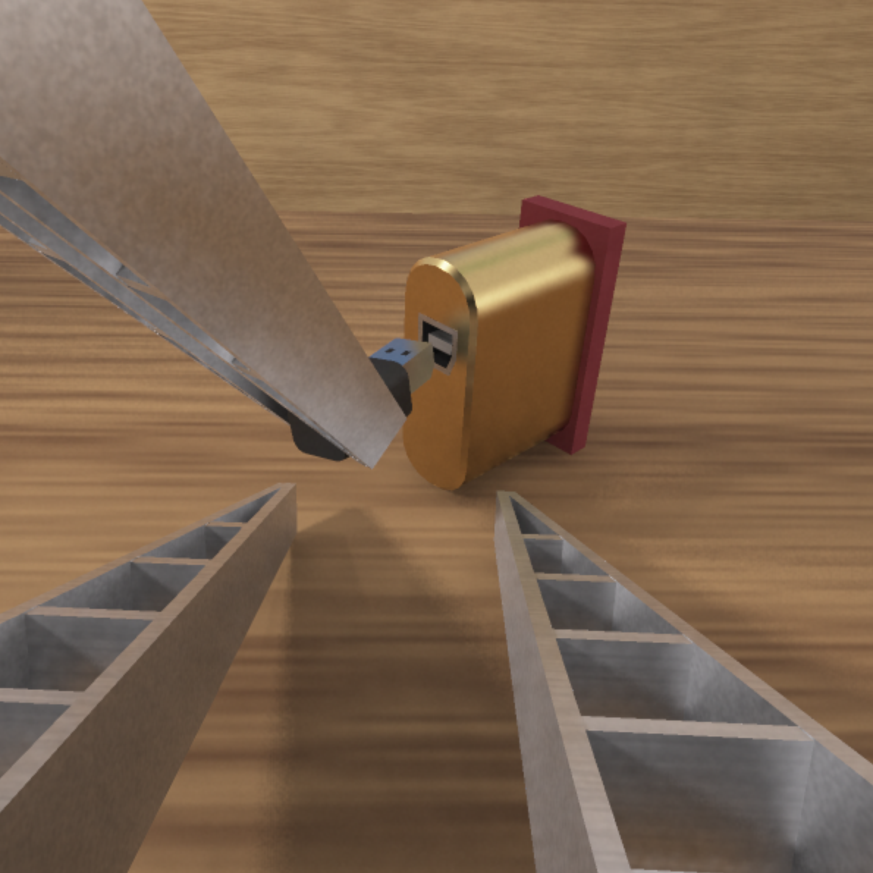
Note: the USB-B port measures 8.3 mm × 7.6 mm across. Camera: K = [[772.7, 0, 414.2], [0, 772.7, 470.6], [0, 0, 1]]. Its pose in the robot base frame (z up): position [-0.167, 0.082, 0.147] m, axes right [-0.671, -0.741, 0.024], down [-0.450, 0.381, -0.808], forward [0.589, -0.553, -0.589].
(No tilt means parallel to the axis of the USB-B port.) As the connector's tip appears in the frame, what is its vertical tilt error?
Tip tilted up
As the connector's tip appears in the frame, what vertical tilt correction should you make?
Tip tilted down
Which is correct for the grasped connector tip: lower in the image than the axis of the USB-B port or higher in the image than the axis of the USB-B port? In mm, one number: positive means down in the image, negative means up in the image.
+1
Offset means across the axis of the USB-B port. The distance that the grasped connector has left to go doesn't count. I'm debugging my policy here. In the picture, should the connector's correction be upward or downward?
Upward
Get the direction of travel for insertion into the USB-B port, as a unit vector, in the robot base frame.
[0.00, -1.00, 0.00]
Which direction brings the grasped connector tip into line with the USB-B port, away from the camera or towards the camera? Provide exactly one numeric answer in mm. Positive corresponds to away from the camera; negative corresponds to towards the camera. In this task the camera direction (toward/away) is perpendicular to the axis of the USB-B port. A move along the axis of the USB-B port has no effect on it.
0
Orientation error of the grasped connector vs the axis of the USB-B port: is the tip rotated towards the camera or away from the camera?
away
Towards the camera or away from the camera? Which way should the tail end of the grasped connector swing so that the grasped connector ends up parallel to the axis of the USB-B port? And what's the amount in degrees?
away, 12.6°
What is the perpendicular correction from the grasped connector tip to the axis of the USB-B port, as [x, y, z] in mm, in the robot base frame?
[0.0, 0.0, 0.9]
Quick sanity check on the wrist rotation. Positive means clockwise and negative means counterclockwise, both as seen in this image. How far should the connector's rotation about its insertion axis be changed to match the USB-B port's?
8.6°
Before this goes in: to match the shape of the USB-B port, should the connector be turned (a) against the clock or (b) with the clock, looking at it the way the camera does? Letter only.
b
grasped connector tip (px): (416, 357)
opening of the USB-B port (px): (436, 345)
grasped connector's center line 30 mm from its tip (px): (318, 431)
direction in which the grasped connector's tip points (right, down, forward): [0.53, -0.50, 0.69]
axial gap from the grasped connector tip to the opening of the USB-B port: 5 mm
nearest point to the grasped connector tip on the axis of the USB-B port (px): (416, 353)
